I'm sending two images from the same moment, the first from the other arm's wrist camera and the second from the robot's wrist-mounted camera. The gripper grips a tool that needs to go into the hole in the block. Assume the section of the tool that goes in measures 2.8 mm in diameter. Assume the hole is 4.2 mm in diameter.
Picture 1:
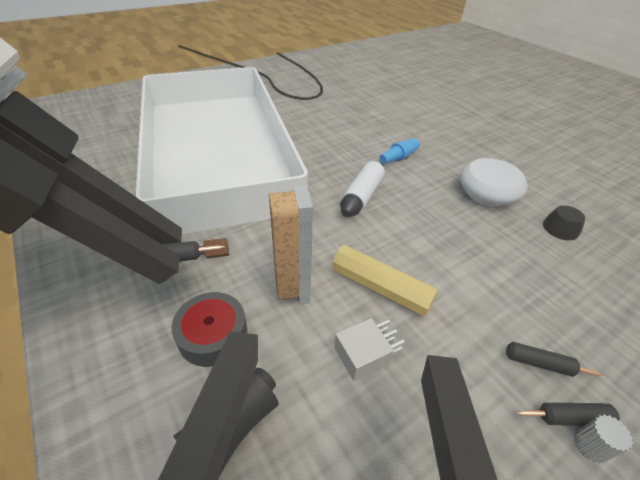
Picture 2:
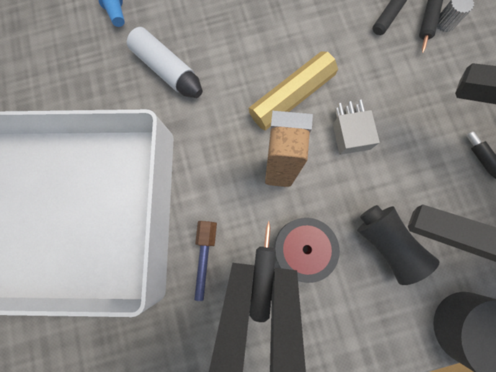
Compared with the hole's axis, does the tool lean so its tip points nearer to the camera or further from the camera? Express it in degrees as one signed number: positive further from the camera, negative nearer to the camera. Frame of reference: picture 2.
0

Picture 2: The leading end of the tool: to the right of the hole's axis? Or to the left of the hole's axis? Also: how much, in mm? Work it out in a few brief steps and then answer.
Tip at (268, 221), hole at (279, 173)
Gap along the axis ≈ 29.6 mm
Pushed straight in, it lands at (273, 172)
Its miss has a component of 6.0 px to the left
Scale that way ≈ 1.65 px/mm
Offset = 6.0 / 1.65 = 3.6 mm
So: 3.6 mm left
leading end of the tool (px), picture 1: (224, 246)
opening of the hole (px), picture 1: (273, 245)
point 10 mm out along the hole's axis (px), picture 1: (257, 247)
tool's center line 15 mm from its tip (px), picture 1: (199, 249)
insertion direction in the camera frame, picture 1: [0.98, -0.11, 0.16]
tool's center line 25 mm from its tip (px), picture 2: (264, 264)
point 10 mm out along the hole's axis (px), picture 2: (278, 189)
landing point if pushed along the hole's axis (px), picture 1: (272, 241)

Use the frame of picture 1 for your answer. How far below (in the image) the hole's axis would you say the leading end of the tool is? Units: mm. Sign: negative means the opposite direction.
-2.6

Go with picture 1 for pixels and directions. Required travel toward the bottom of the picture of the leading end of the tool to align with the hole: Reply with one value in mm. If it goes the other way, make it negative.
2.6
